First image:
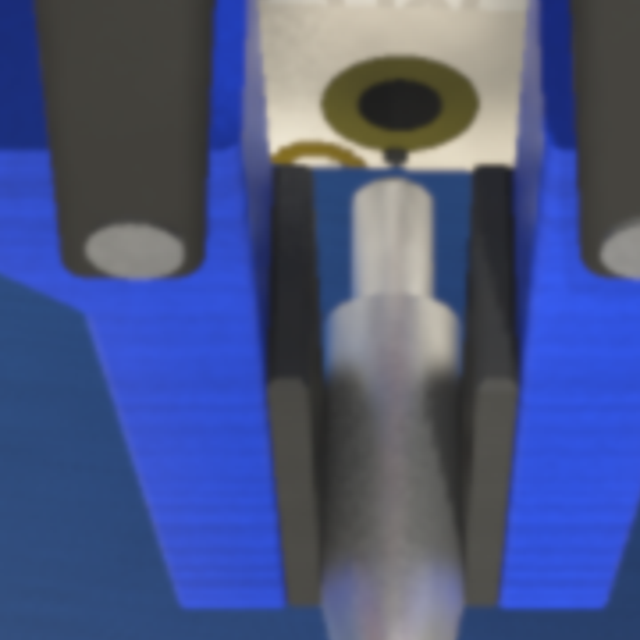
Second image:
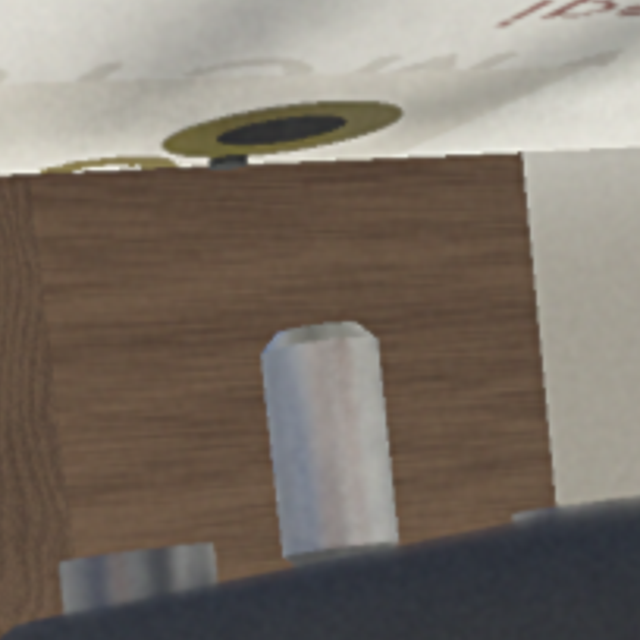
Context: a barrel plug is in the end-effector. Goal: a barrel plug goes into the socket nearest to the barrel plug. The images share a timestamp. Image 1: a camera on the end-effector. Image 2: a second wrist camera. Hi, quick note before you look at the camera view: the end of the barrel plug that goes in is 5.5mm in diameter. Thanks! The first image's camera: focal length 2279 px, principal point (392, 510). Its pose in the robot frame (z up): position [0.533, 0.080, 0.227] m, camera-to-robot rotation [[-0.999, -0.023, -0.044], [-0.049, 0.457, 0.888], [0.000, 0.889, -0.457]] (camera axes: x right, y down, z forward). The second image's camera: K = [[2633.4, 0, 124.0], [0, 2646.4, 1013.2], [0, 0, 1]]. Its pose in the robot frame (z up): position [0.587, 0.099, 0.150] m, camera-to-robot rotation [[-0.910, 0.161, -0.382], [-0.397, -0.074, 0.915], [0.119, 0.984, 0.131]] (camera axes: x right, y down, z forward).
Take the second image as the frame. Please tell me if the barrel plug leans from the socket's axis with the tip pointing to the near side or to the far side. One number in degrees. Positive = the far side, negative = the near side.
0

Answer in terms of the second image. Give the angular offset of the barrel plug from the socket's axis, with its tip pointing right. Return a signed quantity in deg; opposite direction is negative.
0

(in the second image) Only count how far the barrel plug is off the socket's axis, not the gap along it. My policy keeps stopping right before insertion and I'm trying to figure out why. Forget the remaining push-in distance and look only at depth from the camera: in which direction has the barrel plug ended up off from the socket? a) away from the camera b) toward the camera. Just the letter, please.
b

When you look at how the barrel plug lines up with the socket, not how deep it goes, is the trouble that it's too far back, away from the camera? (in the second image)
No
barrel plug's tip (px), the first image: (392, 194)
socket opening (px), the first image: (399, 105)
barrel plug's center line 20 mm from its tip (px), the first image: (392, 447)
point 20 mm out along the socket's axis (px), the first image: (400, 342)
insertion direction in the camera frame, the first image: [0.00, -0.89, 0.46]
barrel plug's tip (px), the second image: (317, 329)
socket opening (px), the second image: (281, 129)
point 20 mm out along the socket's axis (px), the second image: (327, 557)
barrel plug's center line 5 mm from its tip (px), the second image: (328, 438)
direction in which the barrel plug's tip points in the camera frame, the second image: [-0.12, -0.98, -0.13]
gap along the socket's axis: 10 mm
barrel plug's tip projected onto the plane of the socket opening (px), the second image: (294, 117)
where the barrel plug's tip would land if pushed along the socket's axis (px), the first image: (392, 82)
